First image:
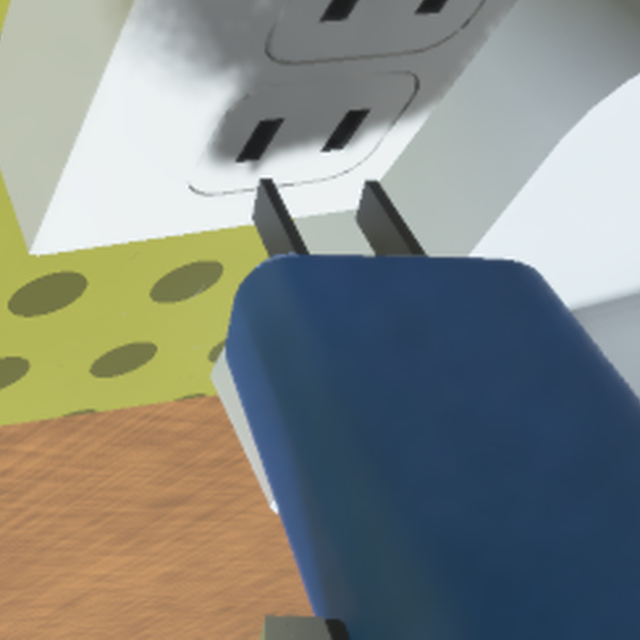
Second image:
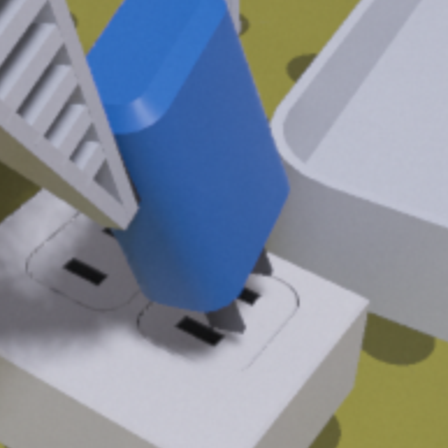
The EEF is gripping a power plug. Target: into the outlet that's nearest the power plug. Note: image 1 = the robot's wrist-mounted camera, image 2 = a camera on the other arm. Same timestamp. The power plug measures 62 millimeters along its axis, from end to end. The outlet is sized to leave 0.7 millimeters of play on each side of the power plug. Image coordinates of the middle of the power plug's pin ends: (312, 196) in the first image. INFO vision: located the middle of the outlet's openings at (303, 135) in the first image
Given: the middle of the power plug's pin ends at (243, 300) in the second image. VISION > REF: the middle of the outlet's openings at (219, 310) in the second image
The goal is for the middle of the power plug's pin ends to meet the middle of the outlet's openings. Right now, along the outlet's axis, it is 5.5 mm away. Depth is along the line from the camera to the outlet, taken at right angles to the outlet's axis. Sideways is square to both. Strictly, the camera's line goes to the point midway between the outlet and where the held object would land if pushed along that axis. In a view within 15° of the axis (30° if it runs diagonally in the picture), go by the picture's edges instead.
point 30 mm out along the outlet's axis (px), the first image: (477, 392)
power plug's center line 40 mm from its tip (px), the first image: (514, 563)
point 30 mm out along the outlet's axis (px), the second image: (232, 181)
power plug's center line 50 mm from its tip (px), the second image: (159, 97)
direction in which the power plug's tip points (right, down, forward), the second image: [0.32, 0.72, 0.62]
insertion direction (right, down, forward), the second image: [-0.02, 0.82, 0.57]
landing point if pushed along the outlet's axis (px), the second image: (240, 322)
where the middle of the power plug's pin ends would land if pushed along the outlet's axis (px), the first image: (287, 158)

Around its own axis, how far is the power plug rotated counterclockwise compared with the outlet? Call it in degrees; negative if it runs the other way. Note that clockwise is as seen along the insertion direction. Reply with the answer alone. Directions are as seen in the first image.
7

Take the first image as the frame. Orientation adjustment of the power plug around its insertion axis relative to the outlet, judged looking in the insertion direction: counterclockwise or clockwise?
clockwise

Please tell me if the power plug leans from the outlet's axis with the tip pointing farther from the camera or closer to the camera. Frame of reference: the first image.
farther

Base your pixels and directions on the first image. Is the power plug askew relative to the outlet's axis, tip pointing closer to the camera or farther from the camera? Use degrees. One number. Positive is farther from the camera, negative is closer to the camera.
21

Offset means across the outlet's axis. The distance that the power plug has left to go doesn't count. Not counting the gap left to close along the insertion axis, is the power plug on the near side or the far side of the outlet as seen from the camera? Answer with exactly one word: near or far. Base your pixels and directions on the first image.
far

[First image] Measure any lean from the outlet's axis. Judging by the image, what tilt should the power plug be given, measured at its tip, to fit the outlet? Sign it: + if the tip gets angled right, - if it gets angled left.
-3°

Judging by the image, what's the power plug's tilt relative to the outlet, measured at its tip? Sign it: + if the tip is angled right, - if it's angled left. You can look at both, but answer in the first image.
3°

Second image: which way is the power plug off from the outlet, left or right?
right

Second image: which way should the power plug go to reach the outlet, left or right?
left
